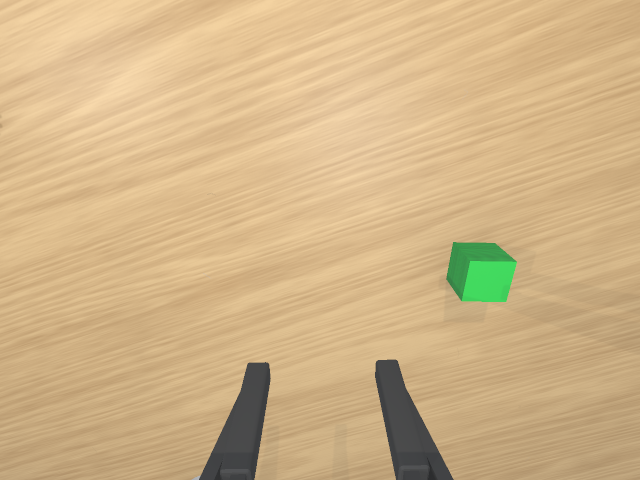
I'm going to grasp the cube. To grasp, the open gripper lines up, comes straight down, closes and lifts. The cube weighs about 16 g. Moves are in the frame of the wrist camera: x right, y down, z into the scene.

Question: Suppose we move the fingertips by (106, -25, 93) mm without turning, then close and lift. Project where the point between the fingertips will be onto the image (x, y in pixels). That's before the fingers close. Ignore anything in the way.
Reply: (500, 268)

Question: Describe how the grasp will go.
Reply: A finger hits the cube on the way in.

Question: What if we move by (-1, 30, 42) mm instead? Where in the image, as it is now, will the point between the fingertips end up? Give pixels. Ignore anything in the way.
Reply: (318, 401)

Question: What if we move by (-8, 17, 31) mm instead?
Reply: (303, 383)

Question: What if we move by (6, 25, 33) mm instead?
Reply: (336, 399)

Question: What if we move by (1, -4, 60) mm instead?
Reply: (324, 317)
